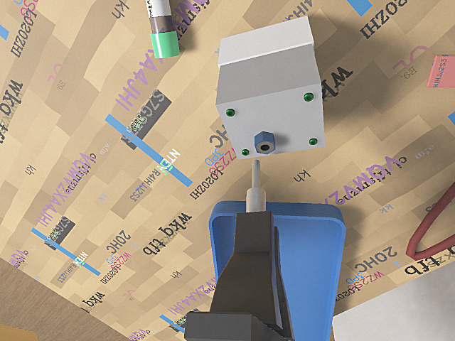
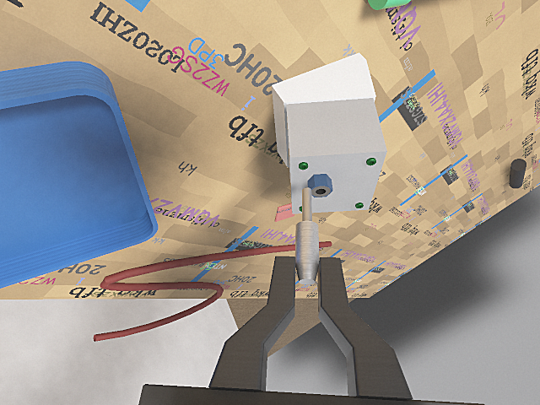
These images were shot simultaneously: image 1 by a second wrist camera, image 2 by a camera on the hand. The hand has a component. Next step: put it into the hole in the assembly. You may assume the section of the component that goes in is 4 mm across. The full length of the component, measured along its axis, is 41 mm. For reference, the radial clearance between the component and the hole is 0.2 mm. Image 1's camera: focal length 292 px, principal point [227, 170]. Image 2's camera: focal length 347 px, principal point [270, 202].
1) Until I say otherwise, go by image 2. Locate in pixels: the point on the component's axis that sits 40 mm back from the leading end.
[307, 280]

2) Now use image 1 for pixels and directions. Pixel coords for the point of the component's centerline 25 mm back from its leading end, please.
[256, 205]

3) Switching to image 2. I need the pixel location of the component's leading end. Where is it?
[306, 189]

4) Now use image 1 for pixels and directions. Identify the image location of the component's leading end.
[256, 161]

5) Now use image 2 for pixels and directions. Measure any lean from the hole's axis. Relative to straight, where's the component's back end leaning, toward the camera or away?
It's leaning toward the camera.

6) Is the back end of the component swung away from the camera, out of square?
No

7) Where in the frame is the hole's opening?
[320, 191]

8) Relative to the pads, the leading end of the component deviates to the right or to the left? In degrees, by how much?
0°

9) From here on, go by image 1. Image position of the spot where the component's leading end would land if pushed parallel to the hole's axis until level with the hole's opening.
[256, 157]

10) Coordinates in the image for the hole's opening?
[265, 147]

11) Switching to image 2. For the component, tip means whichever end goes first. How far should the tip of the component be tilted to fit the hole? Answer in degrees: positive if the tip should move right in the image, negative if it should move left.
-4°

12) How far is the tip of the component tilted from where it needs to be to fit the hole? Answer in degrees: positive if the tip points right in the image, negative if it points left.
+4°

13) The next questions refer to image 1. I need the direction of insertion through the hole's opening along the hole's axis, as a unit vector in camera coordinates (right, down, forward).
[0.05, -0.79, 0.62]

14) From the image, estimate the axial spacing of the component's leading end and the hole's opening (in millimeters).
2.3 mm

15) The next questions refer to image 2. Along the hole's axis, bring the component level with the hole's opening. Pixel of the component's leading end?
[306, 184]

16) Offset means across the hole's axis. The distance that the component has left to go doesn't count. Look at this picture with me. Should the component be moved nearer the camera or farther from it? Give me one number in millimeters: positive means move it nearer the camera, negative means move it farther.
-6.3 mm

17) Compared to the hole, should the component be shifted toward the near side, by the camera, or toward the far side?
Toward the far side, 6.3 mm.

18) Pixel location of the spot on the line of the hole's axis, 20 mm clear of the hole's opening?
[325, 232]

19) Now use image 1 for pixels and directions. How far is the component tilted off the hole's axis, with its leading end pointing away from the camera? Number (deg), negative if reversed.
-5
